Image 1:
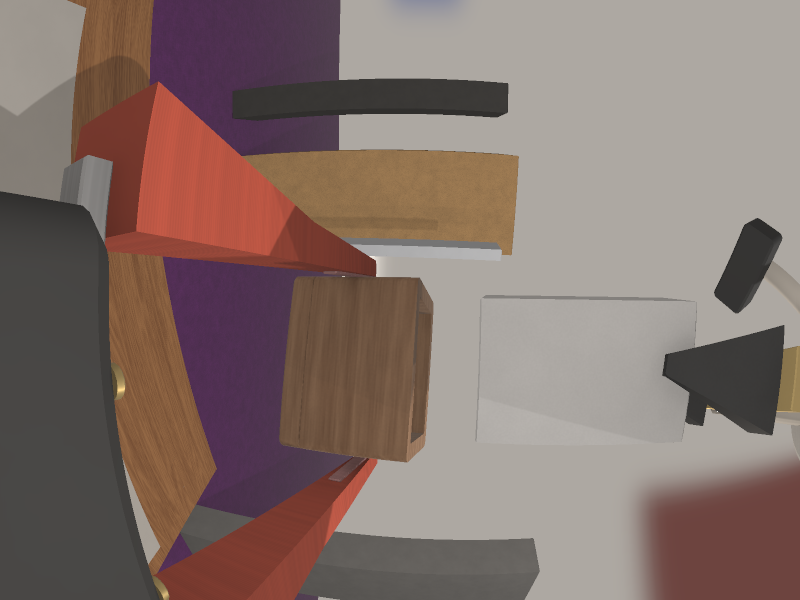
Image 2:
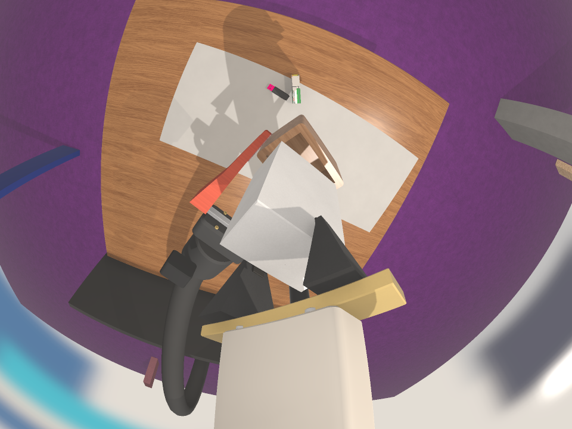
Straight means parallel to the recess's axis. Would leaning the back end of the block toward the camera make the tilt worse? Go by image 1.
Yes
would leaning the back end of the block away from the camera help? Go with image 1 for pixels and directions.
yes
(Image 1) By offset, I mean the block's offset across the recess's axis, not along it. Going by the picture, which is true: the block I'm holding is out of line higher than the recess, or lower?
higher
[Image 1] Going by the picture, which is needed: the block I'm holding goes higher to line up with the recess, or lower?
lower
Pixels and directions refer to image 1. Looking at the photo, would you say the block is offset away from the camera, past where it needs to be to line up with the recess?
No
